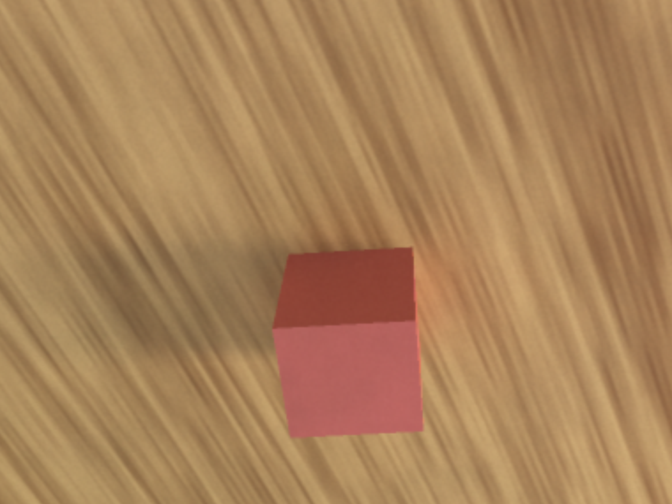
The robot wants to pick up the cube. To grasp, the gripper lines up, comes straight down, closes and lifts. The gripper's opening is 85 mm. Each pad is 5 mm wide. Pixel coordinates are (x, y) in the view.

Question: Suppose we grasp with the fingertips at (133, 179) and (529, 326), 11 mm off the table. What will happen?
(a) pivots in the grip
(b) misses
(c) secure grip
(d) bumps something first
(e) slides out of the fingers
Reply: e
